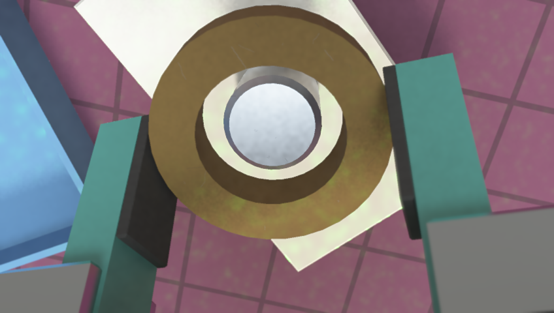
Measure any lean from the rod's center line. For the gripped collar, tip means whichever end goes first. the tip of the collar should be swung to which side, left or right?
right
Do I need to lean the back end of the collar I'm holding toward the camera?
Yes.
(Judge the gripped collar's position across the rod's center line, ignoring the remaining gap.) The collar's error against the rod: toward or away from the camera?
Toward
